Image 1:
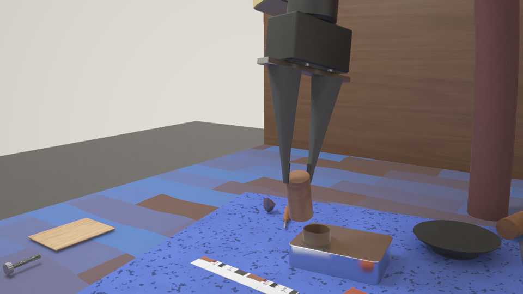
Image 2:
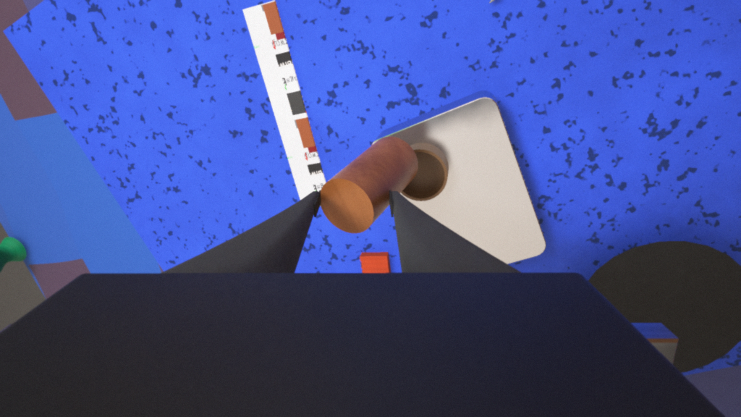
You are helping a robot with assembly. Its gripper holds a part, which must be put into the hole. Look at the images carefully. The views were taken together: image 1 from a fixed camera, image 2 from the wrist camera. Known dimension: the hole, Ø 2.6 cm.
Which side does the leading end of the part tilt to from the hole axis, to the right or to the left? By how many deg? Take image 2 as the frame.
Right, 12 degrees

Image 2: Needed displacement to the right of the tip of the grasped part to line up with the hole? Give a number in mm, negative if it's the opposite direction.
15.2

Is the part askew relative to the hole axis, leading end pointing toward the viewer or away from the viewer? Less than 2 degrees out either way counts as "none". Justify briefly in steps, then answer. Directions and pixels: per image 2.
Leading end at (393, 161)
30 mm back along its center line: (365, 187)
If it were straight, that would be at (383, 181)
The difference has a component of 13.7 px away from the viewer
At about 2.11 px/mm, that's 13.7 / 2.11 = 6.5 mm
Its back end leans asin(6.5 / 30) = 13° that way, so its leading end points toward the viewer
Final answer: Toward

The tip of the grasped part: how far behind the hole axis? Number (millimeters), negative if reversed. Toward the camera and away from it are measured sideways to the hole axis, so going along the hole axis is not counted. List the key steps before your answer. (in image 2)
Image 2: leading end at (393, 161), hole at (420, 175)
Image 1: leading end at (301, 214), hole at (316, 228)
Let g be the gap along the axis, d the offset away from image 2's camera, and s the offset to the right in image 2
s ≈ -15.2 mm
In image 2 it looks -3.2 mm out along the axis: 0.33 g + 0.94 d + 0.09 s = -3.2
In image 1 it looks 14.1 mm out along the axis: 0.93 g - 0.33 d + 0.17 s = 14.1
Solving: g = 15.3 mm, d = -7.3 mm
Final answer: -7.3
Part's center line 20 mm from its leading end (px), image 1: (299, 199)
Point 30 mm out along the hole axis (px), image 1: (317, 201)
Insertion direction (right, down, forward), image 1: [0.00, 0.98, 0.19]
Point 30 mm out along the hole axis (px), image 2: (413, 196)
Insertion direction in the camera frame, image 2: [0.20, -0.38, 0.90]
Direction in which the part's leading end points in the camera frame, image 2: [0.45, -0.47, 0.76]
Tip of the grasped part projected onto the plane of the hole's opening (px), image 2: (398, 152)
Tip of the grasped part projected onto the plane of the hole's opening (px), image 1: (301, 228)
